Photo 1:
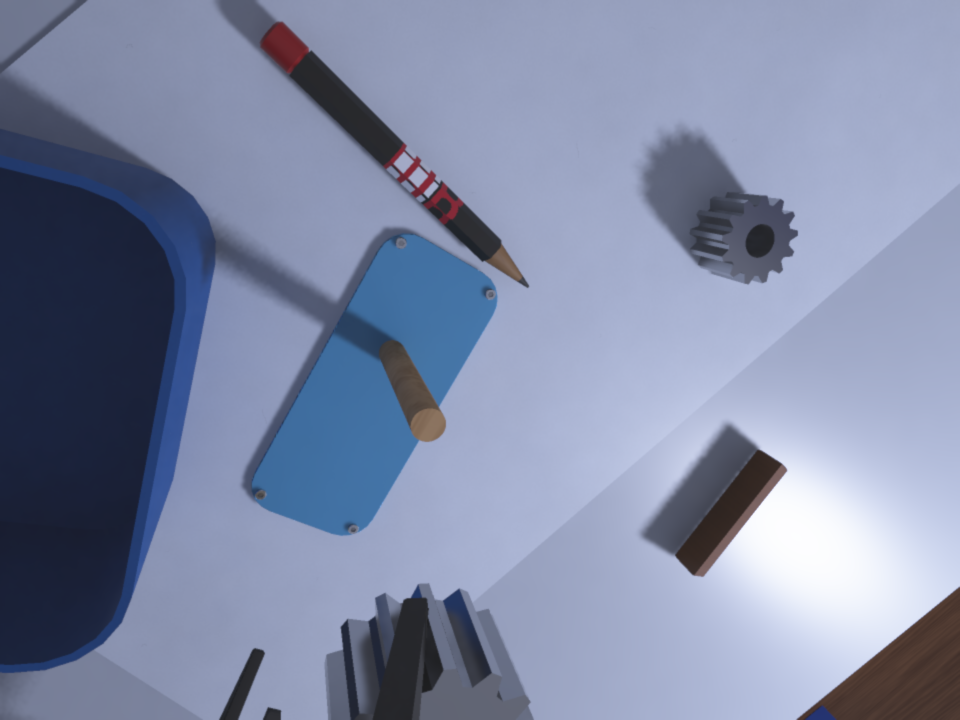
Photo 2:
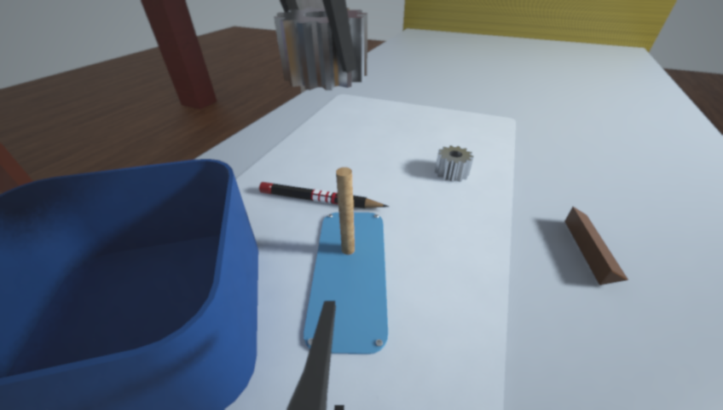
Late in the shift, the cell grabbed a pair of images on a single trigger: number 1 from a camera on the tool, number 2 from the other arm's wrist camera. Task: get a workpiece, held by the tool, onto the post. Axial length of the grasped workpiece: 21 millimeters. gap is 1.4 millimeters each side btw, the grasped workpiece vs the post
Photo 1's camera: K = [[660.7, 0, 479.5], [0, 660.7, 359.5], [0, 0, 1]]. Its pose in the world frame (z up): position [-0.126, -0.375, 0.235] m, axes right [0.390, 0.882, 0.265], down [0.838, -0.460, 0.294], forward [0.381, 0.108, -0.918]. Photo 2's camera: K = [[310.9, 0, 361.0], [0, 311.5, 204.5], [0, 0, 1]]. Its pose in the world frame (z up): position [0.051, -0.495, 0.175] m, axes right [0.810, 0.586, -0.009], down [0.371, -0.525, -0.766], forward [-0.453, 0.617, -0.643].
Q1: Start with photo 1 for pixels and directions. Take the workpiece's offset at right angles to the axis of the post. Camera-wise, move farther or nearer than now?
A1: Nearer
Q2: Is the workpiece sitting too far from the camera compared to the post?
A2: Yes
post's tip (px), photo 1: (428, 425)
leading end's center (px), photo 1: (414, 660)
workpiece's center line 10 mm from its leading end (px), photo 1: (424, 700)
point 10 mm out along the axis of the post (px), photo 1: (436, 440)
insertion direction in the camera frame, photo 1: [-0.27, -0.29, 0.92]
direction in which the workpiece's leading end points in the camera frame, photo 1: [-0.27, -0.29, 0.92]
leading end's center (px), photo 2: (325, 75)
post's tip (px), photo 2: (343, 171)
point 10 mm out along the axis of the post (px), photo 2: (343, 156)
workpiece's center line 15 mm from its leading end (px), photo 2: (322, 34)
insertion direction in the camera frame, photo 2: [0.01, 0.77, 0.64]
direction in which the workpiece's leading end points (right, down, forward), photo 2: [0.01, 0.77, 0.64]
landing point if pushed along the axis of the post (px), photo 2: (335, 197)
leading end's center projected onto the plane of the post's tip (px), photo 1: (374, 497)
